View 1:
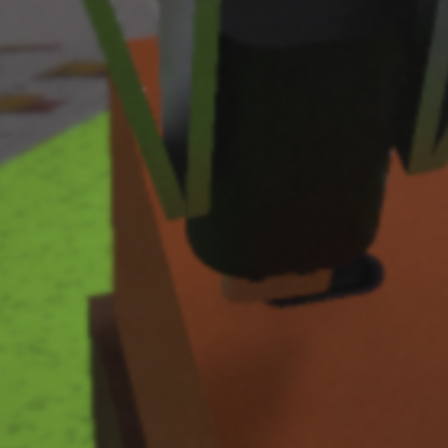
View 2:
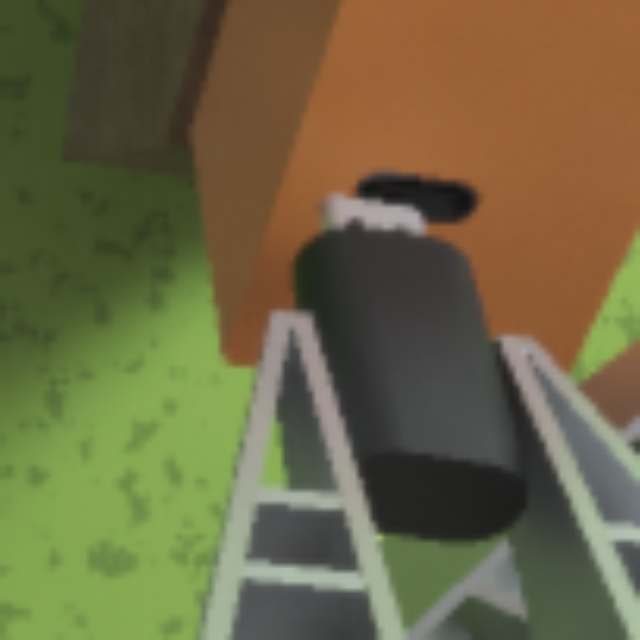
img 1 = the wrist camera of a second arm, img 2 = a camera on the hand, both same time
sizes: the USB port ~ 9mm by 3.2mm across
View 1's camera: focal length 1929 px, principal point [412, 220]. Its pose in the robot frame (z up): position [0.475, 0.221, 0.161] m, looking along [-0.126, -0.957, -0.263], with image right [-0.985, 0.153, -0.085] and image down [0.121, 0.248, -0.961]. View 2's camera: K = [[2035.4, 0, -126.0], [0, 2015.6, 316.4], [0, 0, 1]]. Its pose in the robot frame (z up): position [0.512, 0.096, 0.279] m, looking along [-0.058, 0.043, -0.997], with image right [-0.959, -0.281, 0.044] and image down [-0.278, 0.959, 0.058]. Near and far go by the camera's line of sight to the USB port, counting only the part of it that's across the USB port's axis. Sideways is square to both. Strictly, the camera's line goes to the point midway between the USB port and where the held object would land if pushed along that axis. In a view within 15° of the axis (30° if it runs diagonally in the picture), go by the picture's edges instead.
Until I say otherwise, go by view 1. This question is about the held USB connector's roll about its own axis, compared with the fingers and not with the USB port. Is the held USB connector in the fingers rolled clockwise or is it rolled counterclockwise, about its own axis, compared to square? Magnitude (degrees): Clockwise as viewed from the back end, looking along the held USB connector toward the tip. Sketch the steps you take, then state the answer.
Across its tip, its midline runs from [221, 294] to [329, 278]
Square in the fingers, that would run from [222, 297] to [328, 276]
So it's rolled about 4° clockwise
Final answer: clockwise, 4°
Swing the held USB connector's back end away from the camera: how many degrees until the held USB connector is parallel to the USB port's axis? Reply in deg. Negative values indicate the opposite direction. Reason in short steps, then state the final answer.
If it were straight, the held USB connector would be seen about 38° from end-on
It's seen about 35° from end-on
Its back end leans 38 - 35 = 3° closer to the camera, so its tip points farther from the camera
Final answer: +3
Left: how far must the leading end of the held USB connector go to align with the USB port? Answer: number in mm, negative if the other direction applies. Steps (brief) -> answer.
Tip at [275, 286], USB port at [319, 278]
Gap along the axis ≈ 1.4 mm
Pushed straight in, it lands at [274, 298]
Its miss has a component of 42.8 px left
Scale that way ≈ 13.37 px/mm
Offset = 42.8 / 13.37 = 3.2 mm
Final answer: -3.2
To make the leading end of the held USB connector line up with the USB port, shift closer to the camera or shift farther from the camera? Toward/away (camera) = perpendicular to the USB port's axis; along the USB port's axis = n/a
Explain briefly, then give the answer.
View 1: tip at [275, 286], USB port at [319, 278]
View 2: tip at [368, 211], USB port at [416, 197]
Let g be the gap along the axis, d the offset away from view 1's camera, and s the offset to the right in view 1
s ≈ -3.2 mm
In view 1 it looks -0.9 mm out along the axis: 0.62 g + 0.78 d + 0.01 s = -0.9
In view 2 it looks 0.1 mm out along the axis: 0.6 g - 0.53 d + 0.59 s = 0.1
Solving: g = 1.4 mm, d = -2.2 mm
Final answer: farther
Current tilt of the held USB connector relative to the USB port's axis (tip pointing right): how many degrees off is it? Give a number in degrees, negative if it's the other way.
-1
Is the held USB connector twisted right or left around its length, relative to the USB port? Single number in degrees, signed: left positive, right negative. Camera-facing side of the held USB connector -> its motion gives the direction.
+1
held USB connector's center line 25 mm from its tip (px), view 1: [301, 60]
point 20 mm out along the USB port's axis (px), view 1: [339, 94]
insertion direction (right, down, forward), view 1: [-0.10, 0.64, 0.76]
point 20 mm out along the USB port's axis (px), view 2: [460, 358]
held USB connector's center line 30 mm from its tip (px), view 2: [425, 485]
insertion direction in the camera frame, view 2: [0.05, -0.63, 0.78]
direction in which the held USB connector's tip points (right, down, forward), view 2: [0.05, -0.67, 0.74]
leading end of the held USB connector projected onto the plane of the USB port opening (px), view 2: [366, 202]
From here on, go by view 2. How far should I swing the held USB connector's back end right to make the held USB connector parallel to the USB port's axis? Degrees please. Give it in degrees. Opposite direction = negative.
+1
